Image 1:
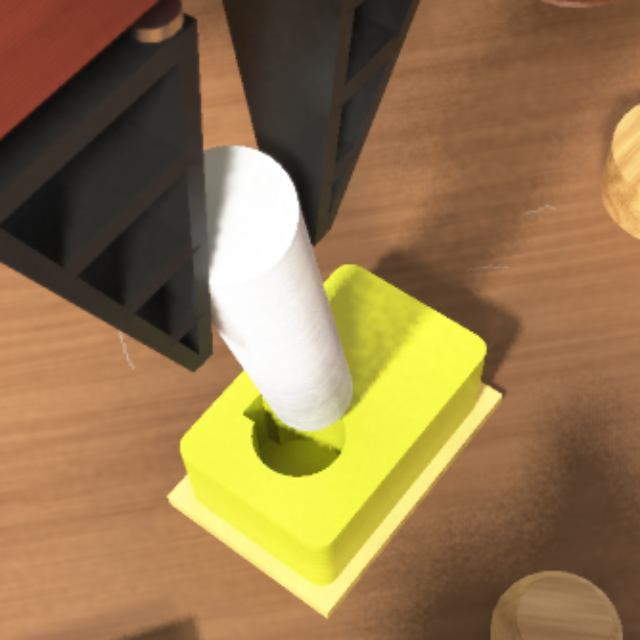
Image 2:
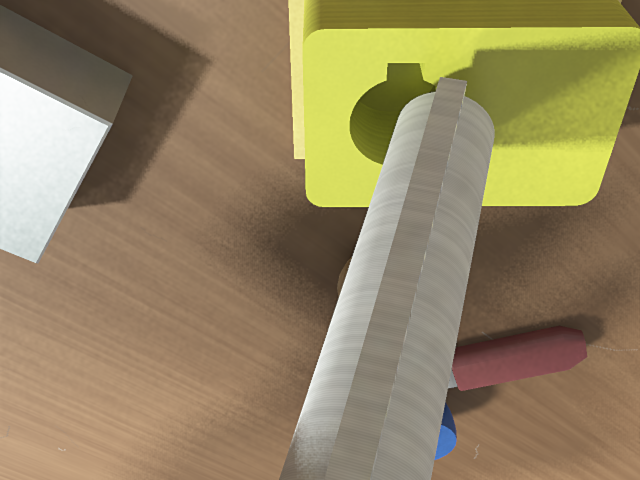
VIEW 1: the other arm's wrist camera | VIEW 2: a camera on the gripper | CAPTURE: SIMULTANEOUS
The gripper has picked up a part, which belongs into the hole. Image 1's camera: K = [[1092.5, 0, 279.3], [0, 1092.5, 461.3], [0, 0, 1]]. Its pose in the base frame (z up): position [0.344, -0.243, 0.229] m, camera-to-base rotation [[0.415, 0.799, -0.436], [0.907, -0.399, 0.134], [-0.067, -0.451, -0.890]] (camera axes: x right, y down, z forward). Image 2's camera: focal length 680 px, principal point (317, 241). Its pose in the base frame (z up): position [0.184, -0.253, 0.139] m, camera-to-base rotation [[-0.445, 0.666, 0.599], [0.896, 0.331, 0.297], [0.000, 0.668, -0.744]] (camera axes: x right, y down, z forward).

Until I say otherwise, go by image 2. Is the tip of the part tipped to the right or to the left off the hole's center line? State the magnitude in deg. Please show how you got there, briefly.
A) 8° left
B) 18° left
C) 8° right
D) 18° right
Tip at (444, 131)
50 mm back along its center line: (385, 361)
If it were straight, that would be at (498, 344)
The difference has a component of 115.5 px to the left
At about 7.55 px/mm, that's 115.5 / 7.55 = 15.3 mm
Its tail end leans asin(15.3 / 50) = 18° that way, so its tip points to the right
Answer: D

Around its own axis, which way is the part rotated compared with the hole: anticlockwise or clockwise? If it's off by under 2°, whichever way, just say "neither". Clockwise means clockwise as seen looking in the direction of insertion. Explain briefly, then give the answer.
Across its tip, its midline runs from (397, 123) to (493, 140)
Matched to the hole, that would run from (397, 124) to (493, 139)
So it's rolled about 0°
Answer: neither

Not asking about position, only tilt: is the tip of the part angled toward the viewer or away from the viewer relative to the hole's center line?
Toward

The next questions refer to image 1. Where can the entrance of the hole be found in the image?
(298, 434)

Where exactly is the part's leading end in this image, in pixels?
(310, 389)

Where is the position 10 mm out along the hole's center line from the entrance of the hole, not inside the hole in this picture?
(296, 410)

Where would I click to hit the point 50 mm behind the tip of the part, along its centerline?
(277, 321)

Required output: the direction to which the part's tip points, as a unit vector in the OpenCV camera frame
[0.13, 0.16, 0.98]

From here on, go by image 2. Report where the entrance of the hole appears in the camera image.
(401, 124)

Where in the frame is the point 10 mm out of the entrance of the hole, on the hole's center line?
(406, 153)

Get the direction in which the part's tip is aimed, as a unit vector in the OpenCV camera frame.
[0.28, -0.74, 0.62]

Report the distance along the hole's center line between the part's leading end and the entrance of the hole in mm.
6.4 mm

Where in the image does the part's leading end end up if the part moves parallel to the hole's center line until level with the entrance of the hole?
(440, 113)

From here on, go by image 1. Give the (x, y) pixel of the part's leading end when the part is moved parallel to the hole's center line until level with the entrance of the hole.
(311, 404)
